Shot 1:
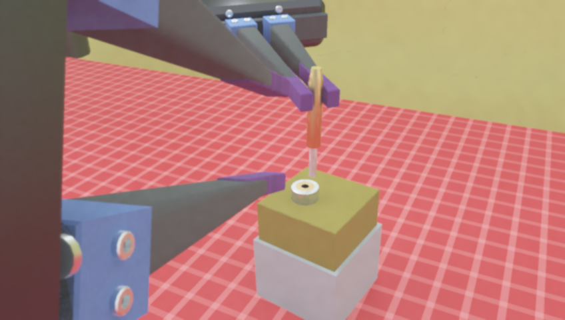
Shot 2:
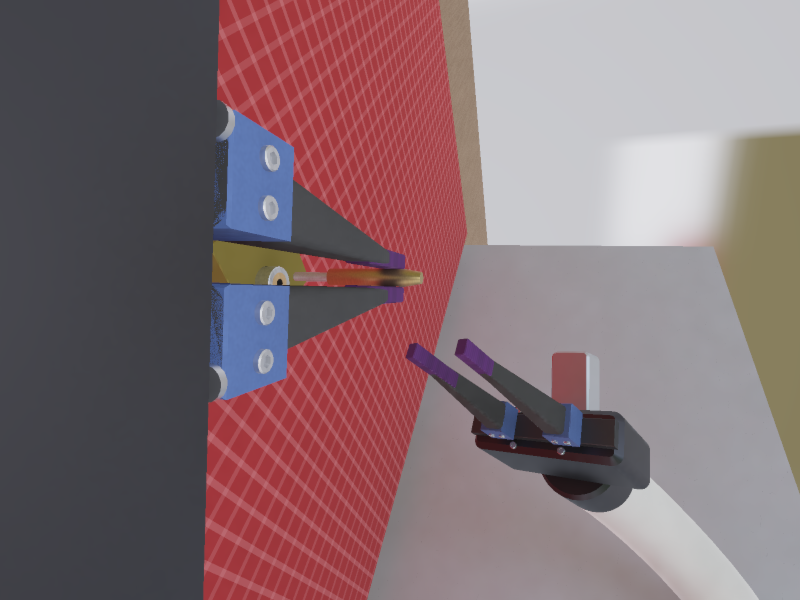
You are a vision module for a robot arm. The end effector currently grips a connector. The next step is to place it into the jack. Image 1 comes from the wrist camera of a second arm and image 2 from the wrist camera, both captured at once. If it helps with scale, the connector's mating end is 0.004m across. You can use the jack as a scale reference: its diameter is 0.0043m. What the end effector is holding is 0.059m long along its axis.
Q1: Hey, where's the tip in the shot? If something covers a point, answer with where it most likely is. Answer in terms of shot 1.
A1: (312, 176)
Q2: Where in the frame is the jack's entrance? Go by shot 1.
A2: (305, 186)
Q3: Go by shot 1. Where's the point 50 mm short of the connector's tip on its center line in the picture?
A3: (315, 85)
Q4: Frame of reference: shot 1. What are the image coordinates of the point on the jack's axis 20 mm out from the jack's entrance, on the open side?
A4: (305, 152)
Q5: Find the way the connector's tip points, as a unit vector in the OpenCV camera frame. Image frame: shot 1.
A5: [0.00, 0.88, 0.47]
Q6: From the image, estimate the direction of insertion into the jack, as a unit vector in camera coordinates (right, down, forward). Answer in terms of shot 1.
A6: [0.02, 0.88, 0.47]
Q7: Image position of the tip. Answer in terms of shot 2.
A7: (294, 276)
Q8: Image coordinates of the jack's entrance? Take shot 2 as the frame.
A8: (279, 283)
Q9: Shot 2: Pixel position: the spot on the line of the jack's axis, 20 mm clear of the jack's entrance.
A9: (318, 285)
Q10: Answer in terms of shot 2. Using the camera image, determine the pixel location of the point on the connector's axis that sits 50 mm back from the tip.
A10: (401, 277)
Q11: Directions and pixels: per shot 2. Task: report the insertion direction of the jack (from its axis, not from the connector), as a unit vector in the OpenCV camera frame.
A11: [-0.94, -0.05, 0.34]
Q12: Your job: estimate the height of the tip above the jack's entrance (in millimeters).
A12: 6.5 mm
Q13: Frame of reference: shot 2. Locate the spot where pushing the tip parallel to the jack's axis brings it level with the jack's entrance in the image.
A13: (282, 276)
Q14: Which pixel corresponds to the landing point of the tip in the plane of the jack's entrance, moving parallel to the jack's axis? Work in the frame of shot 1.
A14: (312, 186)
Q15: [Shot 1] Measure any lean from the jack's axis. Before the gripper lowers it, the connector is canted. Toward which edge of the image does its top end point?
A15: Right
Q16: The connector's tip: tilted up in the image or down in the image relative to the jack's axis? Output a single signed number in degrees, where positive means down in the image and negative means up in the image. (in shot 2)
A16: +1
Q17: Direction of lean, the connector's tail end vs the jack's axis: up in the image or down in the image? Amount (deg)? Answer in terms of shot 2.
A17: up, 1°
